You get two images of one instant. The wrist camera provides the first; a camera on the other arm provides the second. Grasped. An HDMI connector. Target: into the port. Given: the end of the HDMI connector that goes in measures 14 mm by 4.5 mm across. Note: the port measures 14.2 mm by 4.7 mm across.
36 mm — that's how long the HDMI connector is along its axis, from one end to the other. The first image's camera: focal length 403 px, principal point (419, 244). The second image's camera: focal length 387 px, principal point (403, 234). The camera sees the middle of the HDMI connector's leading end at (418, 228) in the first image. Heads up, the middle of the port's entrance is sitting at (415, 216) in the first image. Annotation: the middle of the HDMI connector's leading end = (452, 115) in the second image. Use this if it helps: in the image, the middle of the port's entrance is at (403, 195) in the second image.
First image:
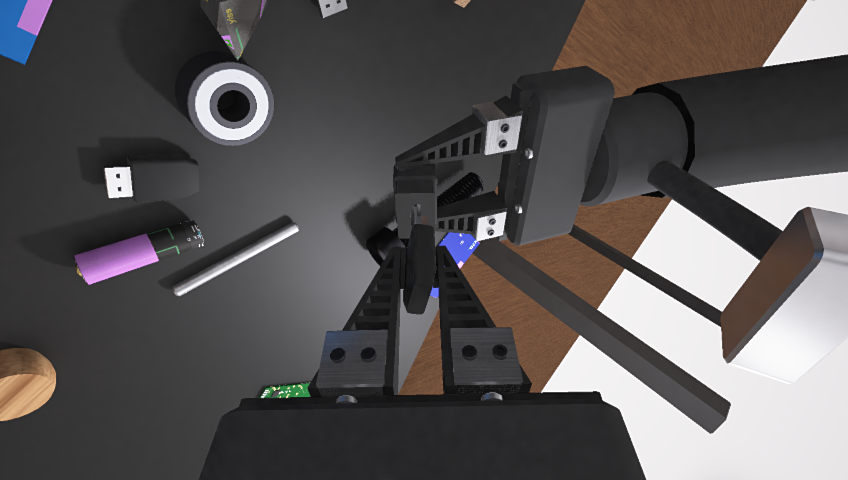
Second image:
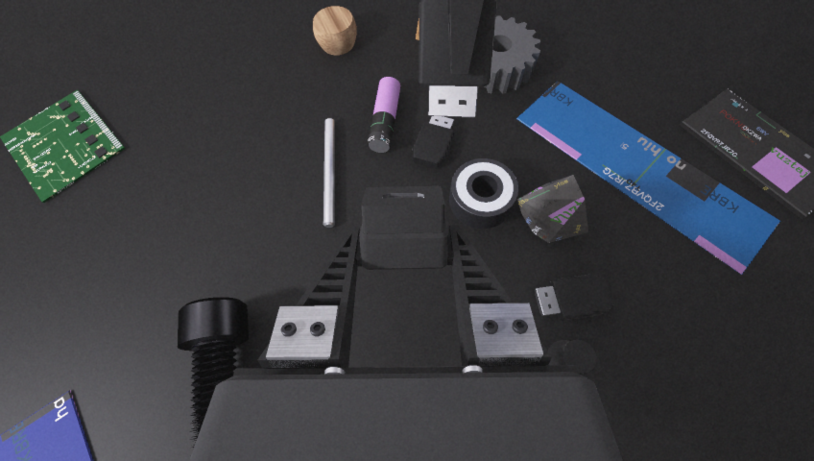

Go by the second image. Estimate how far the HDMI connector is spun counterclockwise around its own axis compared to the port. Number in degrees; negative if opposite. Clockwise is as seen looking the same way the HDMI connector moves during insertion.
-13

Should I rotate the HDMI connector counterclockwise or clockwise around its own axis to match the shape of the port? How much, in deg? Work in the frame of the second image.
13° counterclockwise

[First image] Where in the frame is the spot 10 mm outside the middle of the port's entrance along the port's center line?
(415, 231)

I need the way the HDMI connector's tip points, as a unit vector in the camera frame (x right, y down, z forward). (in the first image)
[-0.01, -0.68, 0.74]

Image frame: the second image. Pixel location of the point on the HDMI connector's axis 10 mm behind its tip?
(454, 80)

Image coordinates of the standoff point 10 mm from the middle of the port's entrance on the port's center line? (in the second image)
(402, 167)

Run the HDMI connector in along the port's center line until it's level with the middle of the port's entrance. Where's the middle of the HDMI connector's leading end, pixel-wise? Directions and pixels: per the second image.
(449, 196)

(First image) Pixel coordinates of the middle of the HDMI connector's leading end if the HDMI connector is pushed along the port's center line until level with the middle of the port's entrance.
(418, 188)
